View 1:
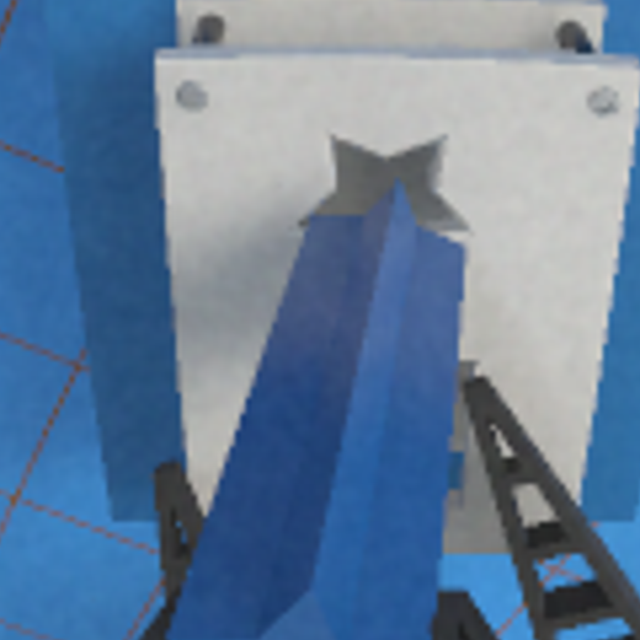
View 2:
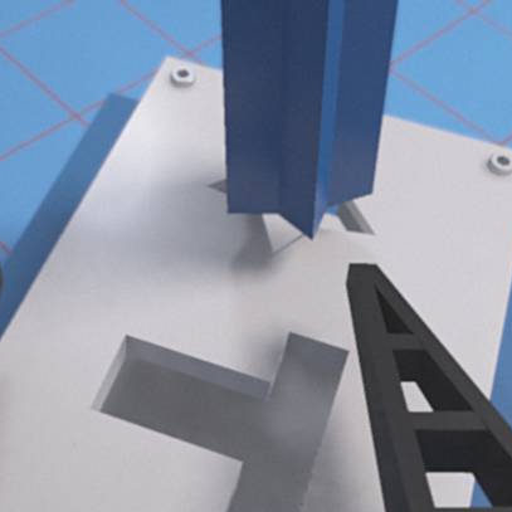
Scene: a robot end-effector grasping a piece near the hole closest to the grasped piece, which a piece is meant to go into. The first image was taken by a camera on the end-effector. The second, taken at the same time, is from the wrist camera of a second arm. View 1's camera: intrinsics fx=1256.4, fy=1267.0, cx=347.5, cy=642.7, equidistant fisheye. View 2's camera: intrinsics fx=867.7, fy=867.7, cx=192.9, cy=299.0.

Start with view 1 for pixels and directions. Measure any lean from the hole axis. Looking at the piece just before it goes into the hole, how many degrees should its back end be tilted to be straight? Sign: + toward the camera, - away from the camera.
-5°
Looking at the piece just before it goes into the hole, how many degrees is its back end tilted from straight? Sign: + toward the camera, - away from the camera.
+5°
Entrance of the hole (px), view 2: (297, 190)
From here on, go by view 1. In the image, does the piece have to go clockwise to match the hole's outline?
Yes.
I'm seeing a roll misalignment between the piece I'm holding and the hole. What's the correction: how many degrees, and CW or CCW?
28° CW
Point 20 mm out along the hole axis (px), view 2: (315, 102)
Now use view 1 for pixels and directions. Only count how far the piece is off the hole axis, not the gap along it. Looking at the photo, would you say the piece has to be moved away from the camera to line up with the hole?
No
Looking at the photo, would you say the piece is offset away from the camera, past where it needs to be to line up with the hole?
Yes
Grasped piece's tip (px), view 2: (295, 188)
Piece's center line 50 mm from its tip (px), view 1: (348, 425)
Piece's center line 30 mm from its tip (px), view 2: (302, 23)
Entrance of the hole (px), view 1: (383, 206)
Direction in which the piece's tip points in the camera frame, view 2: [0.05, 0.66, 0.75]
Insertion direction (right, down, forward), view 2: [-0.04, 0.57, 0.82]
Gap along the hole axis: 5.8 mm
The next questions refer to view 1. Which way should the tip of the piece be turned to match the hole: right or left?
Left
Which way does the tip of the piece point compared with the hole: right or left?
Right
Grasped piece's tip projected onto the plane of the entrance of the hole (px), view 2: (290, 211)
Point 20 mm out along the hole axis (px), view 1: (388, 270)
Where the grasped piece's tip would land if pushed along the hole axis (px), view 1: (383, 235)
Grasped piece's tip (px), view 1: (384, 253)
